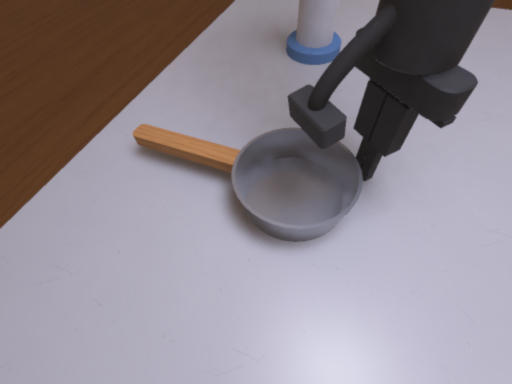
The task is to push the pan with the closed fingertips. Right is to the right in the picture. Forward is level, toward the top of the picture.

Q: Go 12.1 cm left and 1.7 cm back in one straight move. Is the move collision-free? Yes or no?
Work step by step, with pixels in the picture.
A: Path of the gripper's tip: (361, 172) to (254, 187)
Height above the table: 0.7 cm to 0.7 cm
After 1.2 cm, a finger hits the pan at (352, 154).
Answer: No
